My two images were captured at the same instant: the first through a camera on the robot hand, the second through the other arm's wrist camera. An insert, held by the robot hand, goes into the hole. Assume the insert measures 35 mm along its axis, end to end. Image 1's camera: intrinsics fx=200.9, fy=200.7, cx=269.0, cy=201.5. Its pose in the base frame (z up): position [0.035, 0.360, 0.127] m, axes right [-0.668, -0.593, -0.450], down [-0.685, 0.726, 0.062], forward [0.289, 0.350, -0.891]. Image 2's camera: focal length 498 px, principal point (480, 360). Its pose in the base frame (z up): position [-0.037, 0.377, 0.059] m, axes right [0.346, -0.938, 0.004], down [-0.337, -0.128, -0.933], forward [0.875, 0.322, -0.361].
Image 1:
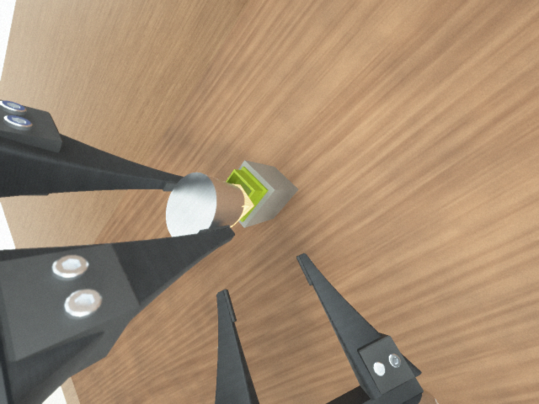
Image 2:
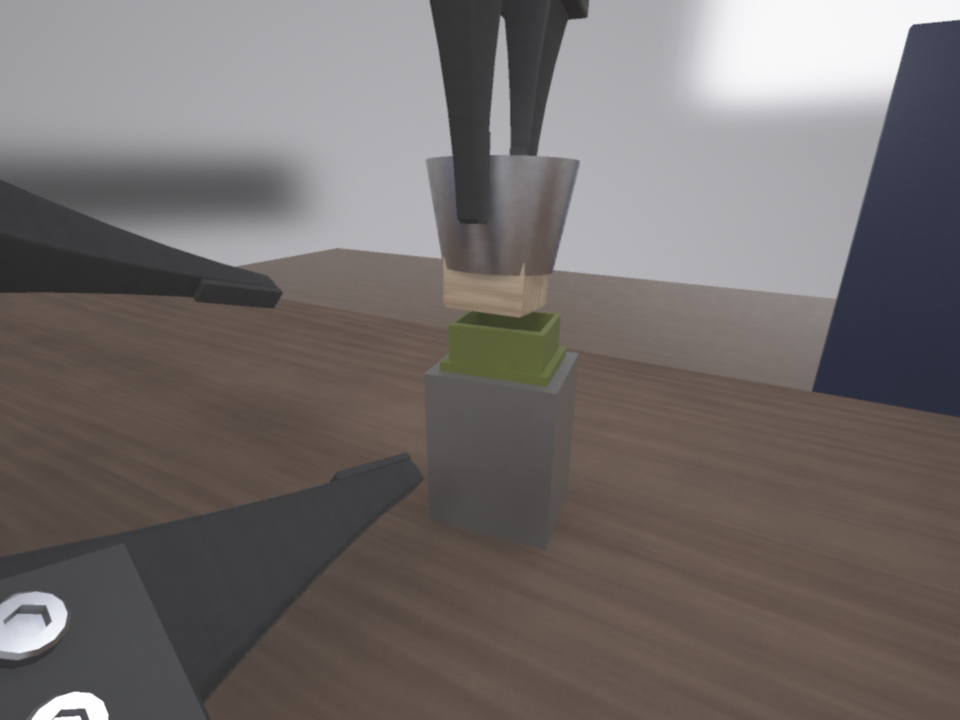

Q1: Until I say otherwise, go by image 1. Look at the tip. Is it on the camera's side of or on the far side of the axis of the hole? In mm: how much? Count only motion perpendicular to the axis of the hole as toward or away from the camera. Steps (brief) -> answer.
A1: Image 1: tip at (237, 206), hole at (232, 195)
Image 2: tip at (495, 307), hole at (506, 318)
Let g be the gap along the axis, d the offset away from image 1's camera, and s the offset downward in image 1
s ≈ 7.3 mm
In image 1 it looks -2.1 mm out along the axis: 0.6 g + 0.8 d - 0.04 s = -2.1
In image 2 it looks 2.8 mm out along the axis: 0.96 g + 0.24 d - 0.14 s = 2.8
Solving: g = 5.6 mm, d = -6.5 mm
=> camera's side, 6.5 mm
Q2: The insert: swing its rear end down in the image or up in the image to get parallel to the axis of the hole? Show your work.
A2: Tip at (237, 206)
30 mm back along its center line: (197, 208)
If it were straight, that would be at (200, 211)
The difference has a component of 3.1 px up in the image
At about 2.06 px/mm, that's 3.1 / 2.06 = 1.5 mm
Its rear end leans asin(1.5 / 30) = 3° that way, so its tip points down in the image
=> down
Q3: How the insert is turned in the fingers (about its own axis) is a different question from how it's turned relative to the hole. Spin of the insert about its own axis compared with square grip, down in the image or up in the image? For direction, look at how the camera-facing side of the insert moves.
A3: down
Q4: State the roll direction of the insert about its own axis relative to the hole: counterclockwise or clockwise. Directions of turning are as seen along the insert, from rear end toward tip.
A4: clockwise
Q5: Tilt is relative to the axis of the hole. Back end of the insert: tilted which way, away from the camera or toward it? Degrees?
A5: Away from the camera, 3°
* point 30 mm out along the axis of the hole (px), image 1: (197, 196)
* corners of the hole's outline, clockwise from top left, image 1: (233, 172), (252, 190), (231, 217), (215, 198)
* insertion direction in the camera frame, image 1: [0.45, -0.06, 0.89]
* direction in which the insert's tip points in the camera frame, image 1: [0.50, -0.02, 0.87]
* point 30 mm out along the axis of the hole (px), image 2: (509, 206)
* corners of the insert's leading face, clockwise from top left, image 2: (446, 307), (474, 298), (543, 307), (519, 317)
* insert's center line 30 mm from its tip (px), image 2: (499, 184)
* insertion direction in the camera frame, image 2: [0.00, 0.93, 0.36]
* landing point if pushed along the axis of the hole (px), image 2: (495, 328)
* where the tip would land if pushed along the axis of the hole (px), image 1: (242, 205)
